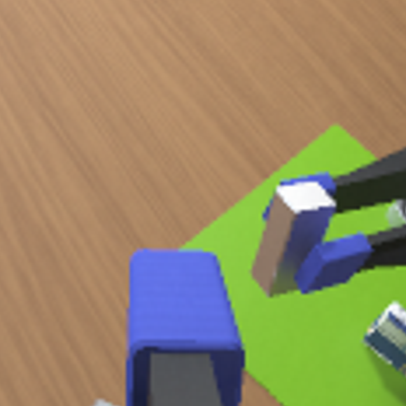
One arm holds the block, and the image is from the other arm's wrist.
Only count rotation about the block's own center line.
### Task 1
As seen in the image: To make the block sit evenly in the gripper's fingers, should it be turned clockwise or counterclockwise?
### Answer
Clockwise

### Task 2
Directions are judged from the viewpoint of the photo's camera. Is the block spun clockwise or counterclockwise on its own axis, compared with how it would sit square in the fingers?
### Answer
Counterclockwise

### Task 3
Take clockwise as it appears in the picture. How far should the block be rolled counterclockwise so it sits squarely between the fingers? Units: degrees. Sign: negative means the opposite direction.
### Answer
-16

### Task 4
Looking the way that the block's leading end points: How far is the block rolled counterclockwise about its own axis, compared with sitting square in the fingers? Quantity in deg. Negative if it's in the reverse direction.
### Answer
-16
